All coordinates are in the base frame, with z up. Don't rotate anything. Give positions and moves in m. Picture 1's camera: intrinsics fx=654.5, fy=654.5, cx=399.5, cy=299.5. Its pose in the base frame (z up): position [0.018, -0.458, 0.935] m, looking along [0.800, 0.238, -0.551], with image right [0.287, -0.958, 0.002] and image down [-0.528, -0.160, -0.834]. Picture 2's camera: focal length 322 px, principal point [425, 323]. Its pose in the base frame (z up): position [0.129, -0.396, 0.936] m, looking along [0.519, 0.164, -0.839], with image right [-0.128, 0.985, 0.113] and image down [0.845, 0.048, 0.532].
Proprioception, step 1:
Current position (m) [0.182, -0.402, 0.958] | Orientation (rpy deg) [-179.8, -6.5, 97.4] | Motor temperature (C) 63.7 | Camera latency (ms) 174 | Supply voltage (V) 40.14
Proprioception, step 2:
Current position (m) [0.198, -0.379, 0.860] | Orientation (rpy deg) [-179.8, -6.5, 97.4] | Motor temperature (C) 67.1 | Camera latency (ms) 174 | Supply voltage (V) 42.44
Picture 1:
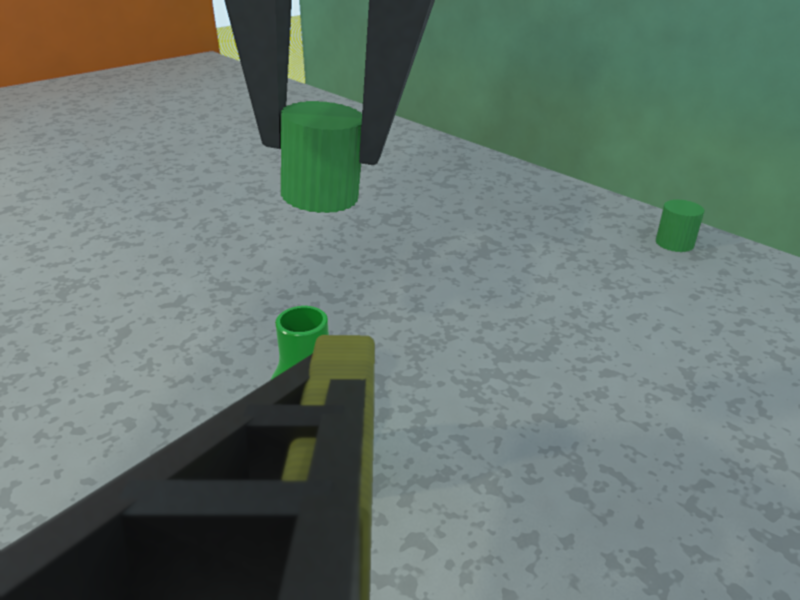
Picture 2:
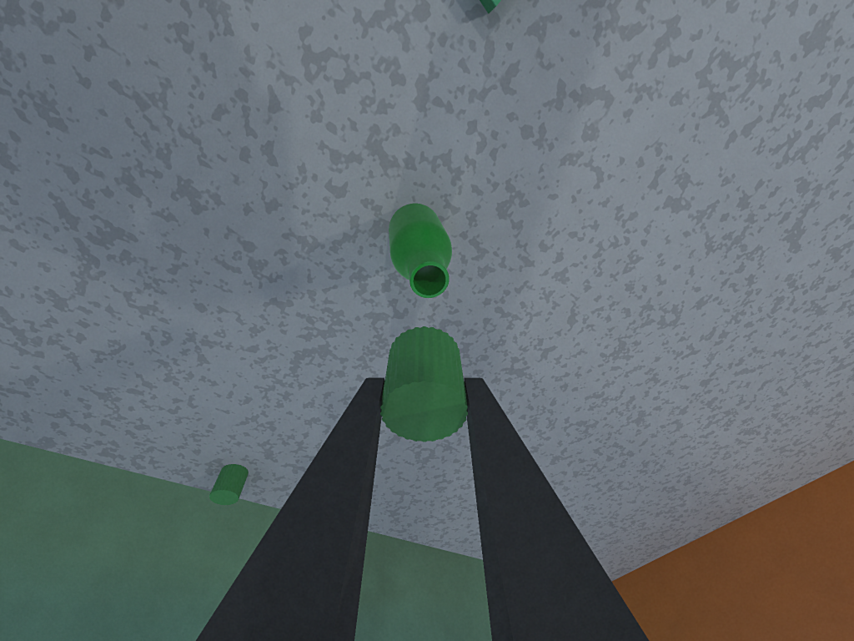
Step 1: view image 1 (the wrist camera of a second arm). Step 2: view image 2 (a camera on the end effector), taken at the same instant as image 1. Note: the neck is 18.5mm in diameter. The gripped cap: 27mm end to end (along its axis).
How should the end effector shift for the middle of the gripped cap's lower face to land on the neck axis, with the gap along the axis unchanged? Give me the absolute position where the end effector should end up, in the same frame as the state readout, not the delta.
[0.189, -0.373, 0.860]
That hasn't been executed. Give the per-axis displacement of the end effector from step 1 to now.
[0.016, 0.023, -0.098]
